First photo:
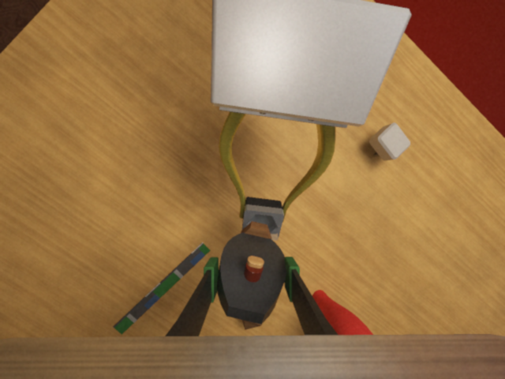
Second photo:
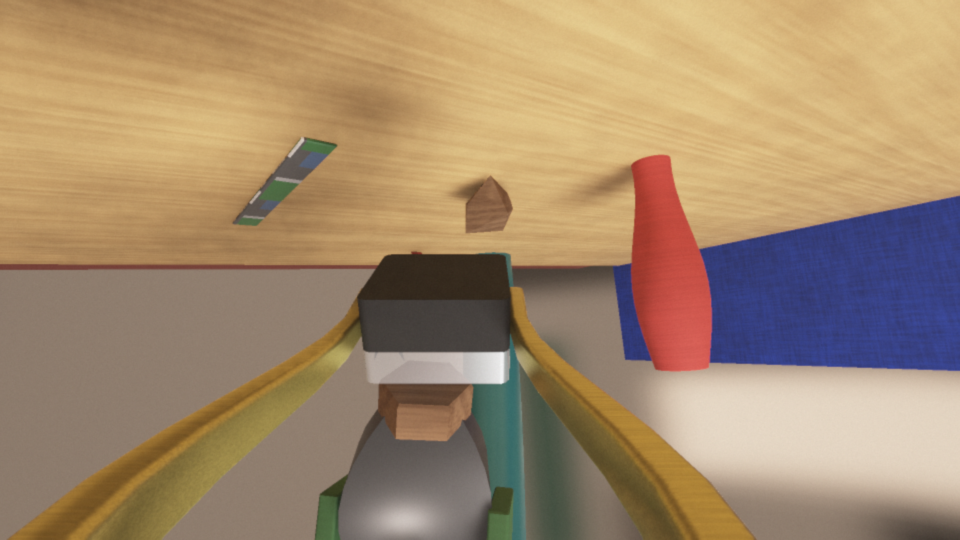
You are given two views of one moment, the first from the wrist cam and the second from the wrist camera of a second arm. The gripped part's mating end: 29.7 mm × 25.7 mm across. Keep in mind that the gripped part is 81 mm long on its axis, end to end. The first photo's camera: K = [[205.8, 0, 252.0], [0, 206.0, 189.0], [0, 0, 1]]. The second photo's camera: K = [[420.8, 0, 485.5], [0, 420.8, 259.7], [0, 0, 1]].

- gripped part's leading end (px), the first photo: (256, 233)
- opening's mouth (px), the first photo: (262, 225)
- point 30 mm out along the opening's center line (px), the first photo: (262, 248)
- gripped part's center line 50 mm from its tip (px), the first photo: (251, 274)
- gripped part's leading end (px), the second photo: (426, 381)
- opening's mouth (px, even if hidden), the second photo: (443, 348)
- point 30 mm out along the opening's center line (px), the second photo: (446, 427)
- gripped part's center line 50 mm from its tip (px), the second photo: (418, 508)
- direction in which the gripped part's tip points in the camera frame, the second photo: [0.10, -0.96, -0.27]
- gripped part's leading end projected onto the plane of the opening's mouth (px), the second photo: (424, 348)
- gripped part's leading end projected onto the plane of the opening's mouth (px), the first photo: (256, 225)
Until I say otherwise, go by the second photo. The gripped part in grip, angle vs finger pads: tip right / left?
right
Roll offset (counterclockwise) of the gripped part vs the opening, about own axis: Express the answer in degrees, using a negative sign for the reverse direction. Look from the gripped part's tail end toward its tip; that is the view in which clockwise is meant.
-3.5
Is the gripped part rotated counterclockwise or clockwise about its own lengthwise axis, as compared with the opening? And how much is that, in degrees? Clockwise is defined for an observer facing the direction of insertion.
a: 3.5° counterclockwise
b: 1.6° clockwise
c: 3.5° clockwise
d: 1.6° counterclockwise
c
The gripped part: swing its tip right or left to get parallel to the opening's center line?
left
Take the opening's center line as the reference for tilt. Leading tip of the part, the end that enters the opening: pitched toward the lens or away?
Away
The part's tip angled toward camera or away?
away
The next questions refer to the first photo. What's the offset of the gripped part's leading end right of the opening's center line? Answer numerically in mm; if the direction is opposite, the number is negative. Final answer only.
-5.5
